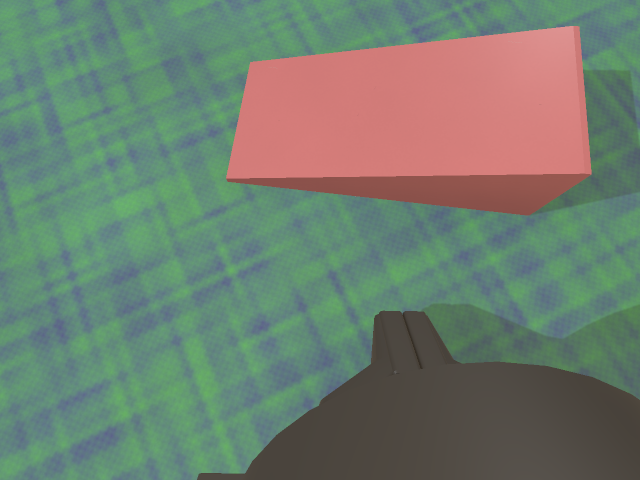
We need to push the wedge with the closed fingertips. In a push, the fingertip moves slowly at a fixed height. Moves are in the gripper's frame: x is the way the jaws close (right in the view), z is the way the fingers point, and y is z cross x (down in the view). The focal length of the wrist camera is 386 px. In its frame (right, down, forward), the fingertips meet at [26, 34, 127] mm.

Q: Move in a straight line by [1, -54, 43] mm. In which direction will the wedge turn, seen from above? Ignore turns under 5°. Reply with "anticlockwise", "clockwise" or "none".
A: clockwise

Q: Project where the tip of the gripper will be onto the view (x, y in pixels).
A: [392, 155]

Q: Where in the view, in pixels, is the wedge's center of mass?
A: [430, 124]

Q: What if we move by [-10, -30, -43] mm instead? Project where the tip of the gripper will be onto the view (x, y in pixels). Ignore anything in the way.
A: [398, 356]

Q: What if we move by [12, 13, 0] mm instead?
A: [429, 376]

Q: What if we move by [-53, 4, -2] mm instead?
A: [237, 356]
